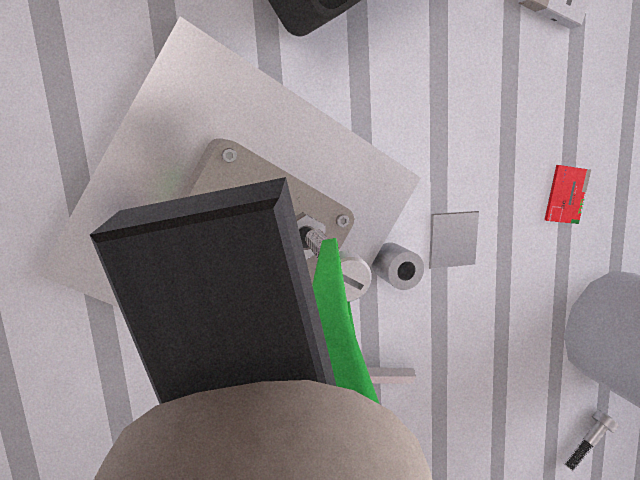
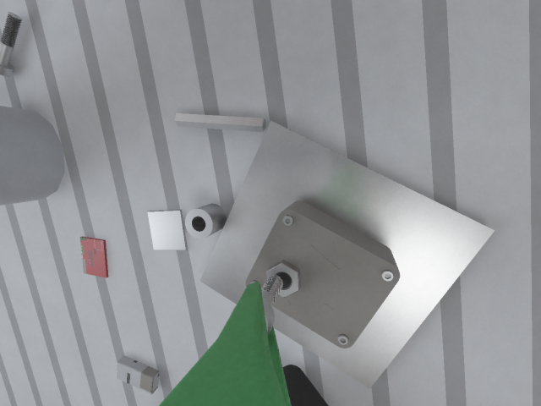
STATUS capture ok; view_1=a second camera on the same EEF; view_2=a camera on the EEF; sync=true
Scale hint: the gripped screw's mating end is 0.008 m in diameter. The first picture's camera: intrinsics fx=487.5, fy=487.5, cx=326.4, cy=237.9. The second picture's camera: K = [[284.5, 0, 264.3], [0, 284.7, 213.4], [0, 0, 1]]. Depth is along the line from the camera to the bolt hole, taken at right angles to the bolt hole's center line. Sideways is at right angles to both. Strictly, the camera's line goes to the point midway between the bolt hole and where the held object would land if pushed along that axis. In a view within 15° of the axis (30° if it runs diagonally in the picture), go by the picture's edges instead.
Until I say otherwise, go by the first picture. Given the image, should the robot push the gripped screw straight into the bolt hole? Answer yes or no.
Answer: No. Tilt the gripped screw's rear end 3 degrees right and 5 degrees toward the top of the picture, pivoting on its tip. Shift the gripped screw 3.1 mm left. Then guide it straight in.
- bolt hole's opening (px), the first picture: (305, 237)
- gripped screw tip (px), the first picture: (314, 238)
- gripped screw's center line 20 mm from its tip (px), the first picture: (328, 255)
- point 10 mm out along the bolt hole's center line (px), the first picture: (313, 243)
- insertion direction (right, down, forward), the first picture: [-0.32, -0.21, 0.92]
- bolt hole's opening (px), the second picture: (282, 281)
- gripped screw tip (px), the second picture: (275, 282)
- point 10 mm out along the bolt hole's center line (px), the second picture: (277, 289)
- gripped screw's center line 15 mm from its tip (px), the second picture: (268, 293)
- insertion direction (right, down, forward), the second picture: [0.29, -0.19, 0.94]
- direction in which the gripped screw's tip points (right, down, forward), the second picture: [0.25, -0.10, 0.96]
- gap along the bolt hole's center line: 2.0 mm
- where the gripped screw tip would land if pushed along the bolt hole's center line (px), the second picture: (276, 281)
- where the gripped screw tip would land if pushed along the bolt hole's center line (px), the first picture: (313, 236)
